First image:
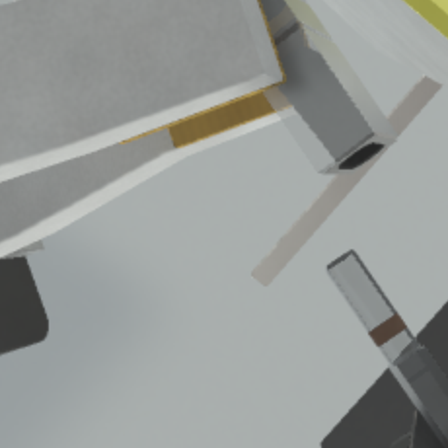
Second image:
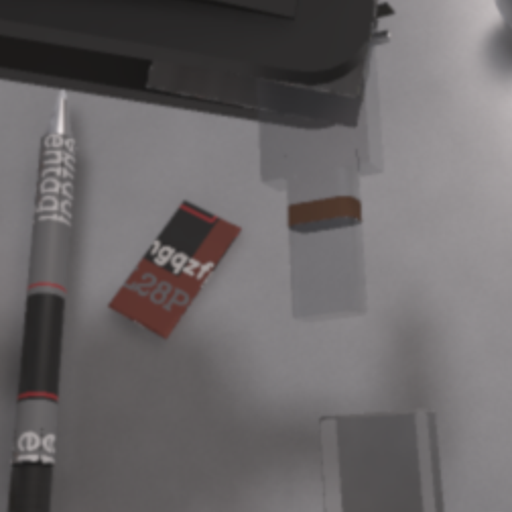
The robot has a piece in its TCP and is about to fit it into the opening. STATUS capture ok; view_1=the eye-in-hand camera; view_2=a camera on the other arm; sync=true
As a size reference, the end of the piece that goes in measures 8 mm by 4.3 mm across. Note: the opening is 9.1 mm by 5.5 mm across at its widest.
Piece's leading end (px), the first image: x=339, y=260
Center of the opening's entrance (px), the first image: x=362, y=156
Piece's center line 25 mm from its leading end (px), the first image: x=445, y=414
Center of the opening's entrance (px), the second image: x=375, y=414
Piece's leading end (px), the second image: x=330, y=316
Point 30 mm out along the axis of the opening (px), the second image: x=355, y=165
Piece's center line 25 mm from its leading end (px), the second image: x=318, y=97
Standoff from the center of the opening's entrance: 10 mm
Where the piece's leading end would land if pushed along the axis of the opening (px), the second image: x=336, y=413
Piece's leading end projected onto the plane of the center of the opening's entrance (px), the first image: x=296, y=197
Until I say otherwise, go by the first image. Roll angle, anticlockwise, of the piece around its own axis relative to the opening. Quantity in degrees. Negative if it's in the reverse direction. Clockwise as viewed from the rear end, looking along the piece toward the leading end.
-24
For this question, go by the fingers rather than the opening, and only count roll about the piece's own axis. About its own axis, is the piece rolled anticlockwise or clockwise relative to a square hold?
Clockwise
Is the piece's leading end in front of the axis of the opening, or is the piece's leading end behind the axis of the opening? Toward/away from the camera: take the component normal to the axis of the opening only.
In front
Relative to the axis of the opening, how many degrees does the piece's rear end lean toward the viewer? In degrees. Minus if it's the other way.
-1
